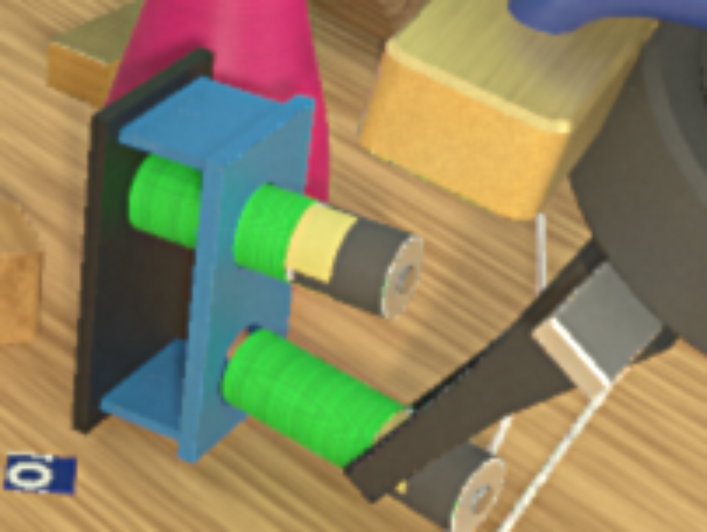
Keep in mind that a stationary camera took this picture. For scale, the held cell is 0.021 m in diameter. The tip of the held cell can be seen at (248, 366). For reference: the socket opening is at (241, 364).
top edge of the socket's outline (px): (257, 323)
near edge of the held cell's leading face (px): (229, 358)
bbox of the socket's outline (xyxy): [219, 323, 263, 405]
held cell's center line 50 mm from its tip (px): (410, 458)
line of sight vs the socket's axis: 68 degrees
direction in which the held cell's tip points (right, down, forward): [-0.71, -0.43, 0.56]
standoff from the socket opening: 1.7 mm
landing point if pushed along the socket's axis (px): (242, 363)
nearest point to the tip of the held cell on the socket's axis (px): (247, 366)

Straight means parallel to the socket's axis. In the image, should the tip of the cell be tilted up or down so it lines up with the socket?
down

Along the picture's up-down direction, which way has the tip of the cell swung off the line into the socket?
Upward

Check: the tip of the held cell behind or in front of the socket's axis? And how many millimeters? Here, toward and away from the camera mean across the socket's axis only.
Unclear from this view: somewhere between 3.0 mm in front and 7.0 mm behind. A closer look or another angle would help.
